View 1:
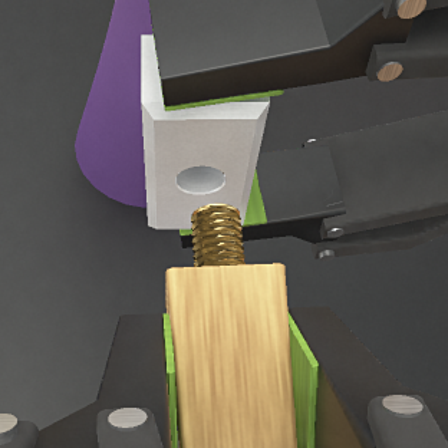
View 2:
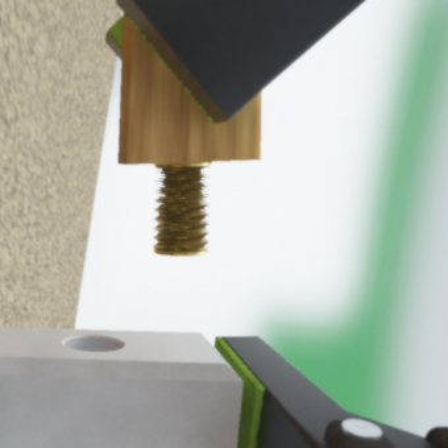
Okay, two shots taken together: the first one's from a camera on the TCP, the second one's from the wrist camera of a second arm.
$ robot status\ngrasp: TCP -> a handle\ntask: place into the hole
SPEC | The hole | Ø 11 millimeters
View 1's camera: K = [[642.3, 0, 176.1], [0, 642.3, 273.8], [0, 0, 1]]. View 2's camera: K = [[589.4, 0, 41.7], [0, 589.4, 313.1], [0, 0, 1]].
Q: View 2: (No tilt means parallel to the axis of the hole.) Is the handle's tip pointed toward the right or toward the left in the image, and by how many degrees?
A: Toward the right, 3°
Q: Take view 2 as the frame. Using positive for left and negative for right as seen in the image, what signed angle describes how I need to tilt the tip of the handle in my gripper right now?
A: 3°
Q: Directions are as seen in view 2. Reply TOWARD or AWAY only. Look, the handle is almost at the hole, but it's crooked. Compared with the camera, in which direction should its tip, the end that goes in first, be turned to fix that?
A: TOWARD
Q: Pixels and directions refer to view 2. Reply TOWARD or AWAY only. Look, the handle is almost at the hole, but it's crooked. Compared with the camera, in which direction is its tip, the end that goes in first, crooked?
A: AWAY
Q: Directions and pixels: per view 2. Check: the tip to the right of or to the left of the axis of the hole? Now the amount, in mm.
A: right, 14.6 mm
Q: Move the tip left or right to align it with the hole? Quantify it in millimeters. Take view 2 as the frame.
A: left, 14.6 mm
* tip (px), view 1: (215, 214)
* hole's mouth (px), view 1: (200, 180)
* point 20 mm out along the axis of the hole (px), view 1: (203, 259)
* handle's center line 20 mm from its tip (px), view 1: (223, 310)
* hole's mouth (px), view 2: (93, 342)
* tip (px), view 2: (180, 252)
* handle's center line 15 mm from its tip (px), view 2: (182, 164)
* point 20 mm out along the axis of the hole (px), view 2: (98, 235)
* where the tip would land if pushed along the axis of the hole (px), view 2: (173, 347)
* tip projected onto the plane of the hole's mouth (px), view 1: (211, 142)
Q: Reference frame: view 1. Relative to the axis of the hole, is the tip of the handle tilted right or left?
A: left
